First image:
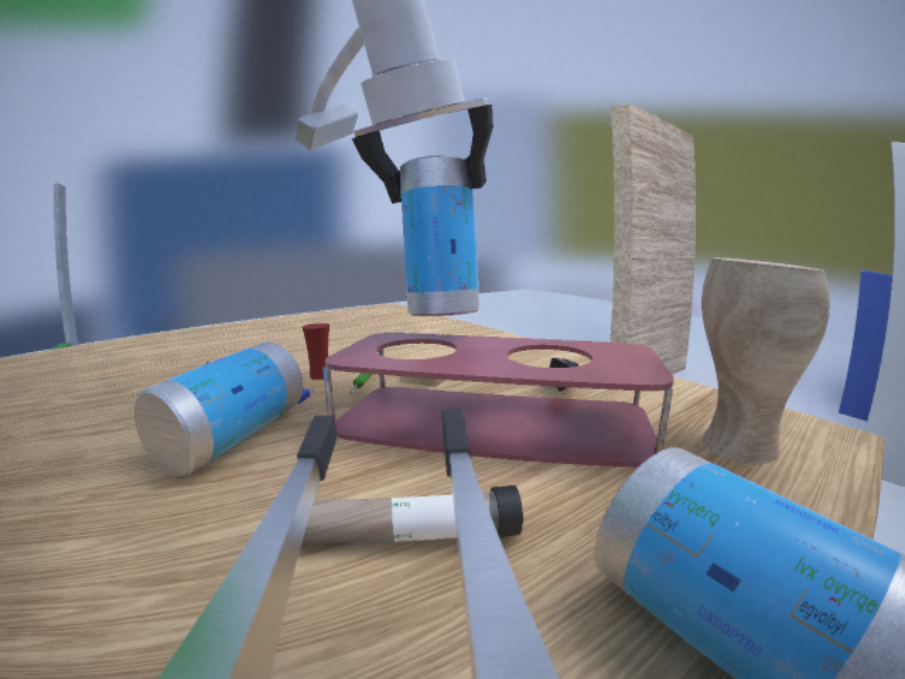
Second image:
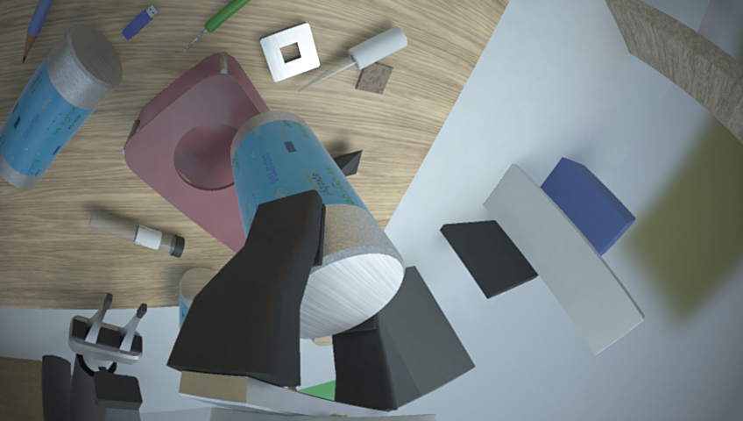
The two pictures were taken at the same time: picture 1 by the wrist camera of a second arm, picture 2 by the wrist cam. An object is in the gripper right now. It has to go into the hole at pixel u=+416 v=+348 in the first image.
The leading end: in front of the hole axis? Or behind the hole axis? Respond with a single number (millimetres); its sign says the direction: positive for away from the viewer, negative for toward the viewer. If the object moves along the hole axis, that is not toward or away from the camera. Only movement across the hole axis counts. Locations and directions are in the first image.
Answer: 39.2
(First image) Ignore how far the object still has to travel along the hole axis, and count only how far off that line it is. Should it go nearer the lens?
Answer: Yes
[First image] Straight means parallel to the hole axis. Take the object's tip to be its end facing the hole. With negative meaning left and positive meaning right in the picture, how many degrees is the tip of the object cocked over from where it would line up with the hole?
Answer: 2°
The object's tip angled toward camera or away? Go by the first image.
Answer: toward
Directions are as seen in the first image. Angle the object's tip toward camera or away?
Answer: away
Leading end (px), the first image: (443, 312)
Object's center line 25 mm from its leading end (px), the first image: (442, 281)
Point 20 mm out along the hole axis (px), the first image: (415, 321)
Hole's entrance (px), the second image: (212, 159)
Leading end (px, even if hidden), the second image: (272, 149)
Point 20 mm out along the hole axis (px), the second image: (213, 176)
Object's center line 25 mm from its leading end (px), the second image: (280, 169)
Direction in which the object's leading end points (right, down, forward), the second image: [-0.45, -0.62, 0.64]
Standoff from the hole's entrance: 19.0 mm
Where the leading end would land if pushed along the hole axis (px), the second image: (268, 135)
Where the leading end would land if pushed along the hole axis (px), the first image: (444, 335)
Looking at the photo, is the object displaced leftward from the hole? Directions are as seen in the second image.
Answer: No
